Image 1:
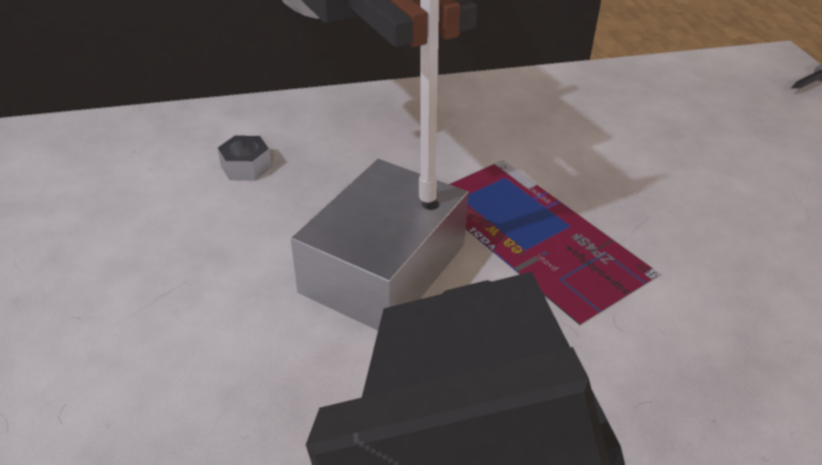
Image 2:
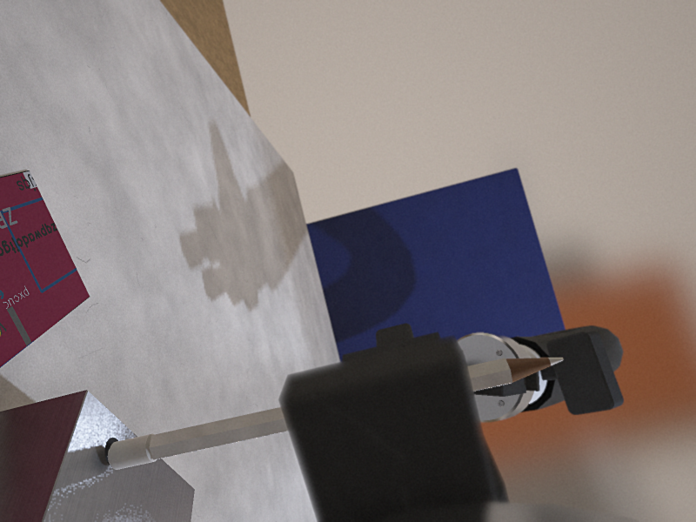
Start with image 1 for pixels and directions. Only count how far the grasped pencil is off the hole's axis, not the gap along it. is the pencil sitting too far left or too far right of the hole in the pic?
too far left

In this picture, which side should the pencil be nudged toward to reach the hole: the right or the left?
It should be nudged toward the right.

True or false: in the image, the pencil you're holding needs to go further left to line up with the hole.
False

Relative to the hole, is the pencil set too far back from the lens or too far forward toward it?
Too far back from the lens, 2.4 mm.

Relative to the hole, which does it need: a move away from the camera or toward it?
toward
